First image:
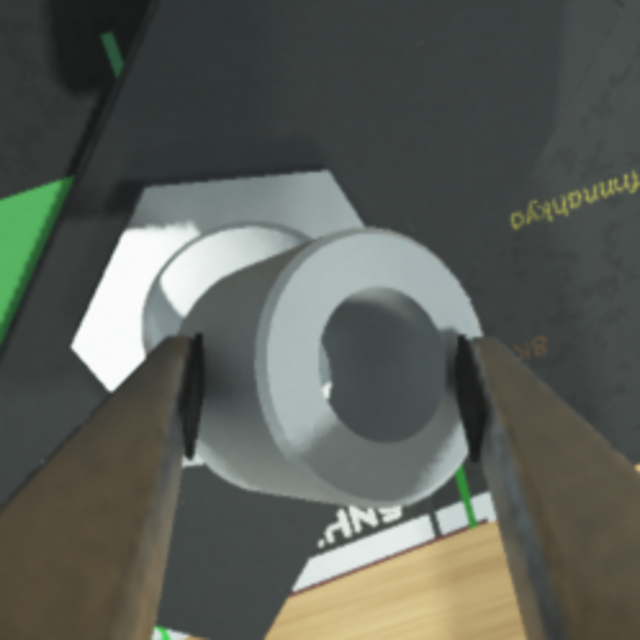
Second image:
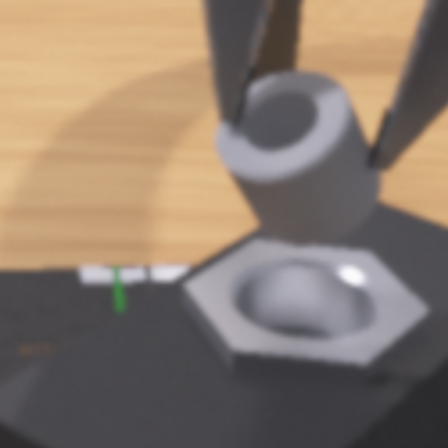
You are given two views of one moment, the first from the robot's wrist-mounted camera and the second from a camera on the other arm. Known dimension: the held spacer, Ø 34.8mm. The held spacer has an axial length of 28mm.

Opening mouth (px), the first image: [249, 325]
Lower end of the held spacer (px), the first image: [277, 375]
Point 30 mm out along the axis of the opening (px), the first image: [273, 395]
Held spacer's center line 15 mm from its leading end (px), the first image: [328, 369]
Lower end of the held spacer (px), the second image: [317, 191]
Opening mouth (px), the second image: [306, 297]
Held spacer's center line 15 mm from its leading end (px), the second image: [298, 155]
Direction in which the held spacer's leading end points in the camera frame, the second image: [0.34, 0.46, 0.82]
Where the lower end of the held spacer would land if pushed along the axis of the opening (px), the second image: [305, 309]
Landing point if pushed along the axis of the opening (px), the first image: [246, 294]
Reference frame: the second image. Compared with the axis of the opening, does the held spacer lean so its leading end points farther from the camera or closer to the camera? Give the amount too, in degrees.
26° farther
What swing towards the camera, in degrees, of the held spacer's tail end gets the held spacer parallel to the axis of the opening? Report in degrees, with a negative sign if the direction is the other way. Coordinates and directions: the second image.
-26
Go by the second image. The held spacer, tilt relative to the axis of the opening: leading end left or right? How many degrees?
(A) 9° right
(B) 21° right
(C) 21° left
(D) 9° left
B
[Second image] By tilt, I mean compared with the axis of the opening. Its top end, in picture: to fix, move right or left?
right
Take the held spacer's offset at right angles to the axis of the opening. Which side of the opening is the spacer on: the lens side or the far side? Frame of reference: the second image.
the lens side
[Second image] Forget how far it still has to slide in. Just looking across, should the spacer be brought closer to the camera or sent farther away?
farther away
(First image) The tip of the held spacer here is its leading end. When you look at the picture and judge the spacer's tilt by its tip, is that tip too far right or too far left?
The tip is too far left.
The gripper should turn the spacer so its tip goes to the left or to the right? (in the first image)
So the tip goes to the right.
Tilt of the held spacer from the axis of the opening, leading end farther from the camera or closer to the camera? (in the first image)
Farther
